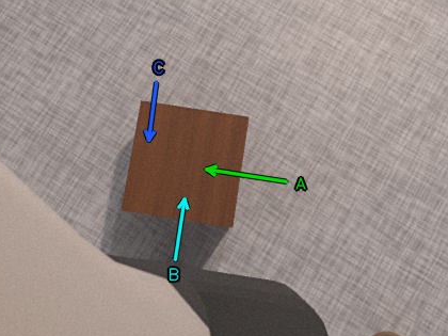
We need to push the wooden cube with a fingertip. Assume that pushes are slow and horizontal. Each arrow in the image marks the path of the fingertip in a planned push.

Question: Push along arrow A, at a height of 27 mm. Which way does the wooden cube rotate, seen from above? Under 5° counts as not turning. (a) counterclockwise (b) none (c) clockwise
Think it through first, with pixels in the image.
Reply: The push goes from (286, 181) to (206, 169).
In the image, it goes mostly left.
The center of mass is at (188, 167).
The push's line passes through the center of mass.
Pushing left, through the center of mass, slides it with almost no turn.
Answer: b
